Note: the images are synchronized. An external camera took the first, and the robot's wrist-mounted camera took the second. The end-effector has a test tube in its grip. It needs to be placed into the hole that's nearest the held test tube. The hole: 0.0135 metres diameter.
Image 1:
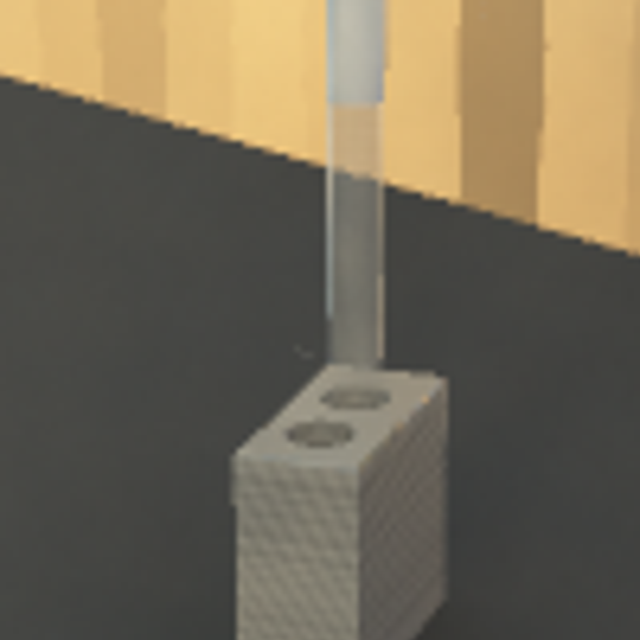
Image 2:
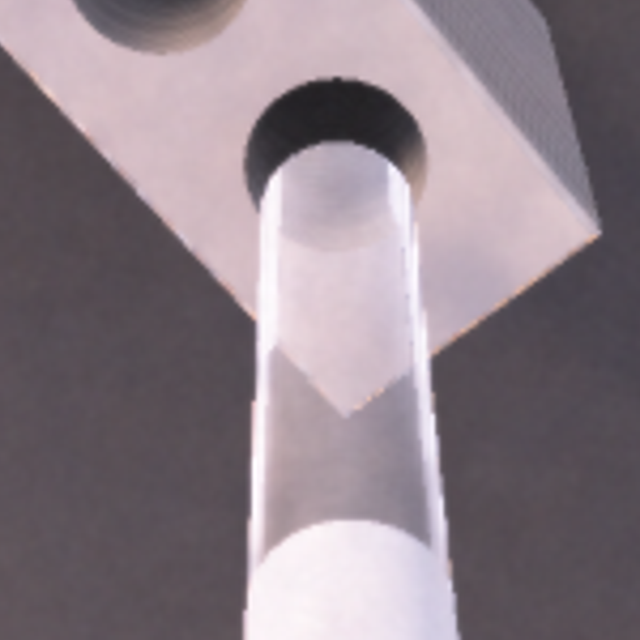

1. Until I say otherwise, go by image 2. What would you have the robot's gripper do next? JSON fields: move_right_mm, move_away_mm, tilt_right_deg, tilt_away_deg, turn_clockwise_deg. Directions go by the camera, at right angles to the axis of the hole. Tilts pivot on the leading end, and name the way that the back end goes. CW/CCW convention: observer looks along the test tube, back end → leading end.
{"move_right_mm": 0.0, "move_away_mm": 0.1, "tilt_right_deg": 0, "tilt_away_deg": 0, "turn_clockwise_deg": 0}

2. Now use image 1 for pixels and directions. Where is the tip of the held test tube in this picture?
[355, 359]

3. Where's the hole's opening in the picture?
[356, 398]

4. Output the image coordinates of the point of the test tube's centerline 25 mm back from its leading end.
[356, 235]

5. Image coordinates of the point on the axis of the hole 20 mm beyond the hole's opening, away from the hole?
[356, 300]

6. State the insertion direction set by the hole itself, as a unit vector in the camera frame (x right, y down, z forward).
[0.05, 0.90, 0.43]

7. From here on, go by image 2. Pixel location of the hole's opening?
[336, 166]

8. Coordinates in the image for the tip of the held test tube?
[337, 208]

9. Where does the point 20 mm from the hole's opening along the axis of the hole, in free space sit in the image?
[339, 283]

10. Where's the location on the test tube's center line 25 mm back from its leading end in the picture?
[342, 372]

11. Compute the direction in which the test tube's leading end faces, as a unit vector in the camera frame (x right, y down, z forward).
[0.00, -0.55, 0.84]

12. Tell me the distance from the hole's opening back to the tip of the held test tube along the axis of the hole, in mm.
7.9

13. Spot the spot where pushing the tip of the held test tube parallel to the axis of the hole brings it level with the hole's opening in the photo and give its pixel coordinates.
[335, 165]

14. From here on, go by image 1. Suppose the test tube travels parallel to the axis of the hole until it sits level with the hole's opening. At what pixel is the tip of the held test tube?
[355, 398]
